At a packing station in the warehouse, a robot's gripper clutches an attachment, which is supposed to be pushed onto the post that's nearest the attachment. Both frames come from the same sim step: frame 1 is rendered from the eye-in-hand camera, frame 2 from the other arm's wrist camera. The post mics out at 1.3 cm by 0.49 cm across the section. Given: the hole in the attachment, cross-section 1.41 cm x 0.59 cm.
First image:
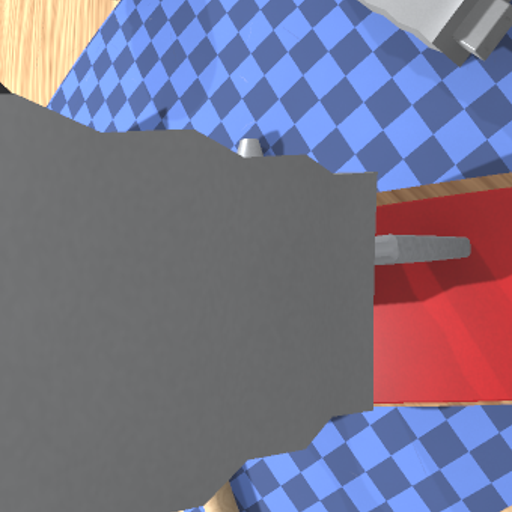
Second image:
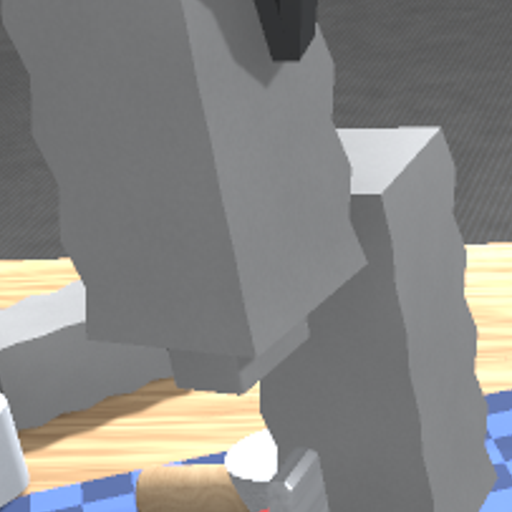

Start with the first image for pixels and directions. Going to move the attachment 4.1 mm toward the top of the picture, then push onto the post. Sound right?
No. Turn the attachment 8 degrees anticlockwise, as seen from its rear end. Then make that move, and slide it straight on.

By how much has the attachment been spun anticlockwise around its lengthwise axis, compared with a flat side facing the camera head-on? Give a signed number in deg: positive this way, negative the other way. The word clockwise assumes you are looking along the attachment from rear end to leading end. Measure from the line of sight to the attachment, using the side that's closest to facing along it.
-8
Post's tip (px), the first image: [361, 251]
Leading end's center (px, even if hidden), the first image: [307, 281]
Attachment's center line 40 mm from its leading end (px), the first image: [83, 307]
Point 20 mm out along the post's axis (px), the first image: [297, 253]
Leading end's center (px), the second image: [244, 362]
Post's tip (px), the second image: [289, 464]
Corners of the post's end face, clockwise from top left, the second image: [295, 447], [309, 448], [284, 482], [269, 481]
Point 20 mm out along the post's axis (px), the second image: [266, 350]
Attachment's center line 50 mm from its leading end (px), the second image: [174, 39]
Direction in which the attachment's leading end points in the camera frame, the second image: [0.10, 0.86, 0.50]
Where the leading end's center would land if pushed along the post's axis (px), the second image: [266, 463]
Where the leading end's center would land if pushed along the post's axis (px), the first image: [363, 275]
